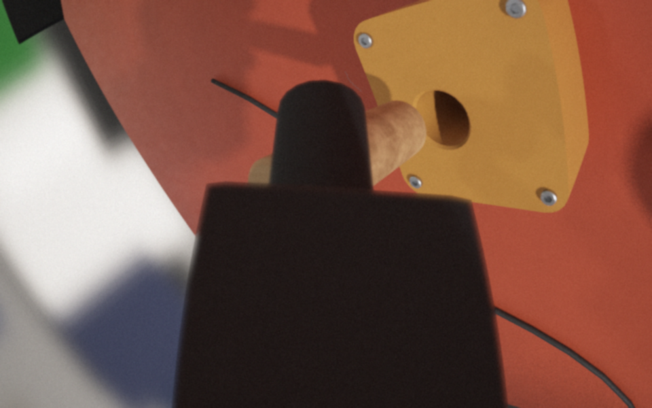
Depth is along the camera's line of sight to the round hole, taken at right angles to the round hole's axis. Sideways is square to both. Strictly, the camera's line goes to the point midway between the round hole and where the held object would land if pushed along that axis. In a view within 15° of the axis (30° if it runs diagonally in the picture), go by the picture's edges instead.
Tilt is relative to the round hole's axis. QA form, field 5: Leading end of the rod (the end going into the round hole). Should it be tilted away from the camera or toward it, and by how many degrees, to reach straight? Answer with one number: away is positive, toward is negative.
-15.2°
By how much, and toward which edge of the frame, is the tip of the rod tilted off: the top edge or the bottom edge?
3.8° toward the bottom edge
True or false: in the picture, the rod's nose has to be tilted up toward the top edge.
True
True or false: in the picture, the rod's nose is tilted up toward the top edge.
False
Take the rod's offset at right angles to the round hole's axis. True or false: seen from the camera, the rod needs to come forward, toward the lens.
True
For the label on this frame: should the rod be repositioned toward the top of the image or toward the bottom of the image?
Bottom
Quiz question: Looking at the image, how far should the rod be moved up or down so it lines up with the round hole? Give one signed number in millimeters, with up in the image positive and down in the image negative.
-5.0 mm
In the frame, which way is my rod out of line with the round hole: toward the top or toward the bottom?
top
